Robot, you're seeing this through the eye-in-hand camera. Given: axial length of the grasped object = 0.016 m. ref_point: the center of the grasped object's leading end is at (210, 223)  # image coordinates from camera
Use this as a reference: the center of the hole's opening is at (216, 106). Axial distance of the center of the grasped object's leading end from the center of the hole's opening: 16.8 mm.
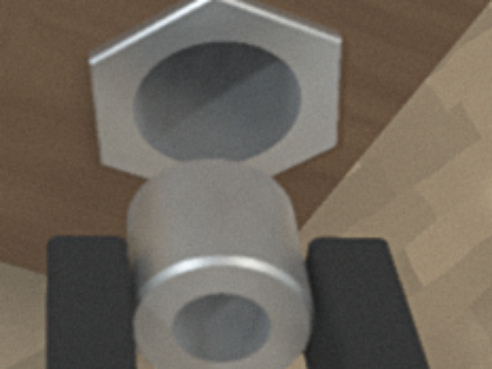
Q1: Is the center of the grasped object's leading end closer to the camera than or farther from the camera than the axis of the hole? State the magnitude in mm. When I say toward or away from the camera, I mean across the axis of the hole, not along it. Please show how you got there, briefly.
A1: Leading end at (210, 223), hole at (216, 106)
Gap along the axis ≈ 16.8 mm
Pushed straight in, it lands at (194, 129)
Its miss has a component of 19.3 px farther from the camera
Scale that way ≈ 5.19 px/mm
Offset = 19.3 / 5.19 = 3.7 mm
Final answer: Farther, 3.7 mm

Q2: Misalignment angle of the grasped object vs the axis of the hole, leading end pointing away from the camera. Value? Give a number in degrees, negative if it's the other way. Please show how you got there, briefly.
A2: If it were straight, the grasped object would be seen about 50° from end-on
It's seen about 45° from end-on
Its tail end leans 50 - 45 = 5° closer to the camera, so its leading end points farther from the camera
Final answer: 5

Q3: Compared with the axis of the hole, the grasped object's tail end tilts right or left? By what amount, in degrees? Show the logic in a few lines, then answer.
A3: Leading end at (210, 223)
10 mm back along its center line: (216, 284)
If it were straight, that would be at (220, 289)
The difference has a component of 3.2 px left
At about 8.36 px/mm, that's 3.2 / 8.36 = 0.4 mm
Its tail end leans asin(0.4 / 10) = 2° that way, so its leading end points right
Final answer: Left, 2 degrees

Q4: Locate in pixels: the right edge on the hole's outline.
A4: (301, 93)

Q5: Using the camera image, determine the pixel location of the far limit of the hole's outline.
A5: (226, 164)

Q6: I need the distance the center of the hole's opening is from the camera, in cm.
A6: 15.1 cm

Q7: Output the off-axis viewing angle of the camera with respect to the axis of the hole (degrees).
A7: 44 degrees

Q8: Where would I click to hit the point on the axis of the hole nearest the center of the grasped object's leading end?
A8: (234, 199)
